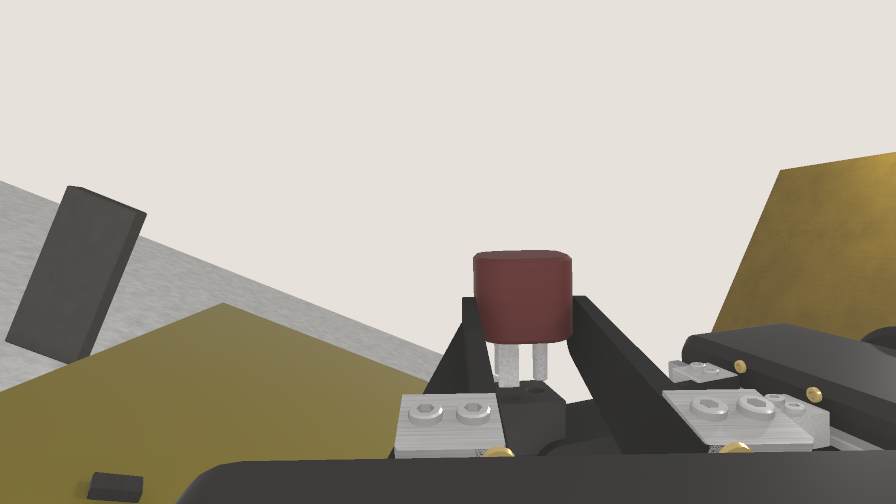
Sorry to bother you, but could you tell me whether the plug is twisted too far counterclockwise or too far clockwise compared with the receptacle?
Clockwise
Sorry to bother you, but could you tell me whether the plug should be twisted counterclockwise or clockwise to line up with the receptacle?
Counterclockwise
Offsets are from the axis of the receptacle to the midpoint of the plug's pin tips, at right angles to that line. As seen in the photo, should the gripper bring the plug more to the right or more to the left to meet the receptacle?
It should bring it more to the left.
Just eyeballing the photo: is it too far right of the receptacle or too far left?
It's too far right.
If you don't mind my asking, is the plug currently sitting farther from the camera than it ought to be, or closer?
closer
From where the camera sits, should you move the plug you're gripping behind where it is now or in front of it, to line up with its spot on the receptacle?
Behind
